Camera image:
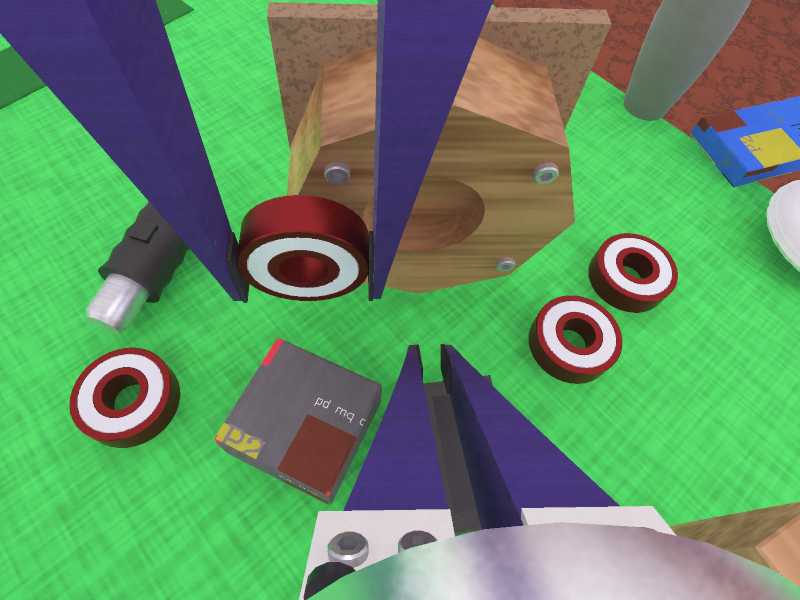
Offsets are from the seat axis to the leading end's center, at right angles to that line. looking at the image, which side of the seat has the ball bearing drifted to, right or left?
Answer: left

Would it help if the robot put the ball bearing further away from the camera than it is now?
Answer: Yes

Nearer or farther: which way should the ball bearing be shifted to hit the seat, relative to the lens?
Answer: Farther

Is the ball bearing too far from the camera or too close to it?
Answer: Too close to the camera, by 2.5 mm.
